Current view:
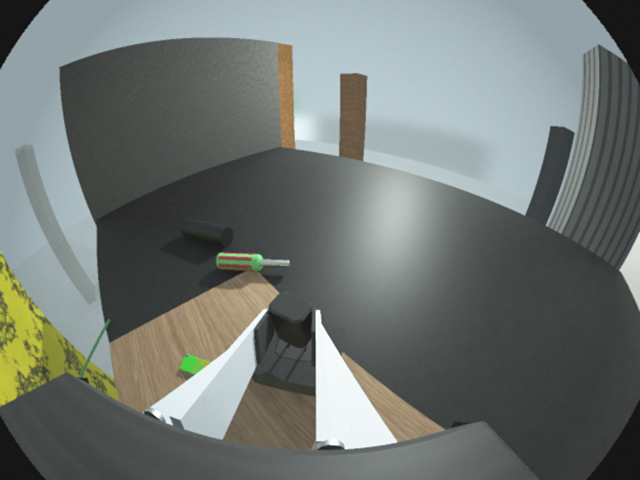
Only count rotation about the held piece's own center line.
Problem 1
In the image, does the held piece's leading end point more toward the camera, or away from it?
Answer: away
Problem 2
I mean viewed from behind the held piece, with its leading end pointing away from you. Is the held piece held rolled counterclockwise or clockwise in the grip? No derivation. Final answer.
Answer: clockwise
